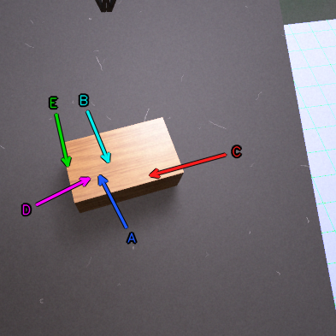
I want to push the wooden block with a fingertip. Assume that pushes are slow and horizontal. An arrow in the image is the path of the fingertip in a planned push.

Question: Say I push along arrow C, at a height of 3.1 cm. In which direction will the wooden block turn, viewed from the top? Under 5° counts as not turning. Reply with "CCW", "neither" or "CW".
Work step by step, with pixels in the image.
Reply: The push goes from (225, 154) to (151, 175).
In the image, it goes mostly left.
The center of mass is at (121, 165). Projected to the push's height, it's at (121, 159).
The push's line passes below the center of mass.
Pushing left, below the center of mass, turns it clockwise.
Answer: CW
